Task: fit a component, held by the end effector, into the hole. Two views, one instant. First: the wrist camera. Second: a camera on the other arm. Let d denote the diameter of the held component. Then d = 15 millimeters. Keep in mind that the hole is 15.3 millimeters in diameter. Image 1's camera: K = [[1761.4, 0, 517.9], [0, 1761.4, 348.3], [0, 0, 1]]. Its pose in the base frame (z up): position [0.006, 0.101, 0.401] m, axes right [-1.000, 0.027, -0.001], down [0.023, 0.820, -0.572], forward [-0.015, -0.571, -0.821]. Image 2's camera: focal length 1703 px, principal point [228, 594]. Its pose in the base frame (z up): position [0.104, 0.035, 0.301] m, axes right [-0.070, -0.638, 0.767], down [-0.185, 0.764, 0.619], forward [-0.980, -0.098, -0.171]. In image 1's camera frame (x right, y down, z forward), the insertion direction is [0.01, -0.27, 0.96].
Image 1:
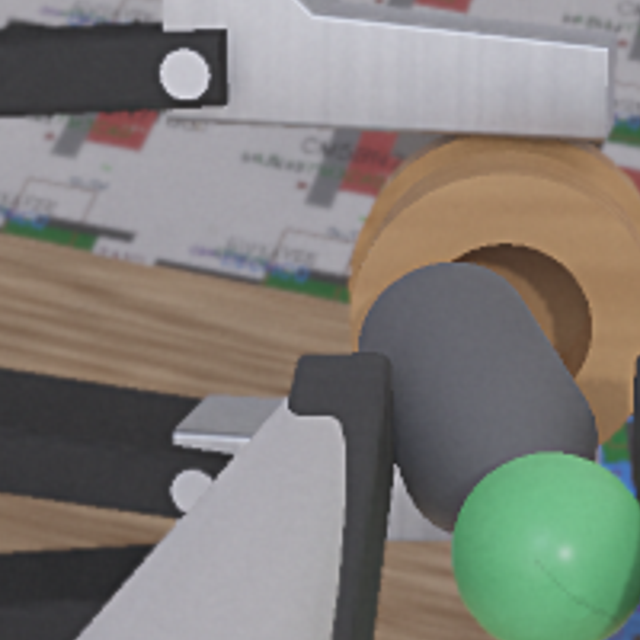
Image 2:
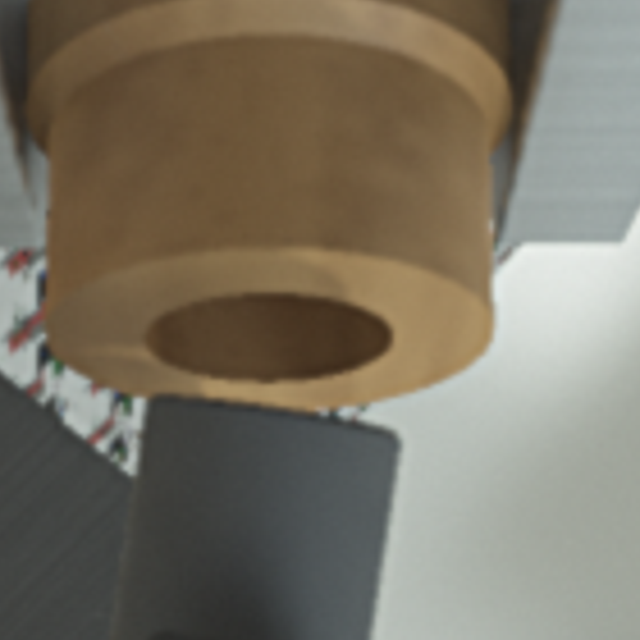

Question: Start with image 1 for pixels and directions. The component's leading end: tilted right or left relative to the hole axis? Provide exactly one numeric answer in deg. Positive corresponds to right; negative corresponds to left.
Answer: -15

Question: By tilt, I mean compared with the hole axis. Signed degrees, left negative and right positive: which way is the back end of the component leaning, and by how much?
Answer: +15°

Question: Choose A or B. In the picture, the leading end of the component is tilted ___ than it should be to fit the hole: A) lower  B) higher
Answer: B

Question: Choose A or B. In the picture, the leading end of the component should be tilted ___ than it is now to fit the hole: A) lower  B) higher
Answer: A

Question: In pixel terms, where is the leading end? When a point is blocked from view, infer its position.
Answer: [444, 342]

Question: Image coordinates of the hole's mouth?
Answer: [505, 328]

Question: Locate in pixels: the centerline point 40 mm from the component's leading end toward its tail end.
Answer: [572, 594]

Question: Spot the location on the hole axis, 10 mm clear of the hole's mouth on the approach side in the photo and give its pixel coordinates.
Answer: [503, 359]

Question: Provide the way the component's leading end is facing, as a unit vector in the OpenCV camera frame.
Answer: [-0.24, -0.41, 0.88]

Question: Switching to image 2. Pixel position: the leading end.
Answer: [274, 413]

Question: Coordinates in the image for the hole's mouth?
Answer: [269, 341]

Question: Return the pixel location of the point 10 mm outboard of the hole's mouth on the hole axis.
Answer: [269, 498]

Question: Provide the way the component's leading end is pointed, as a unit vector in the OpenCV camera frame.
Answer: [0.15, -0.99, -0.05]

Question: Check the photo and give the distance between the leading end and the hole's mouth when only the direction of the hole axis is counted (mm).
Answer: 6.3 mm

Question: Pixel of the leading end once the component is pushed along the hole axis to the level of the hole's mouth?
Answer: [274, 310]

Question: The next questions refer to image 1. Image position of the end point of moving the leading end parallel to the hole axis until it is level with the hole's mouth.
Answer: [448, 323]

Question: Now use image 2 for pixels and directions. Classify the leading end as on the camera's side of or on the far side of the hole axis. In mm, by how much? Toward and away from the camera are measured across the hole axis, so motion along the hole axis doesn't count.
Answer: camera's side, 5.0 mm

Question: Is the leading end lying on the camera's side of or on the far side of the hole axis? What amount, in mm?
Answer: camera's side, 5.0 mm
